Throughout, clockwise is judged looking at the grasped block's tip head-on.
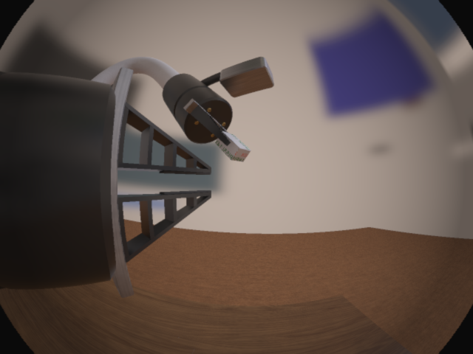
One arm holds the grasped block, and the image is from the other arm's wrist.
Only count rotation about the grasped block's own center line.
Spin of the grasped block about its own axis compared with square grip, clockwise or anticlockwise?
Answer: anticlockwise
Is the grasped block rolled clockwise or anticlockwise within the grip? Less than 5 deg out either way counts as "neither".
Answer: anticlockwise
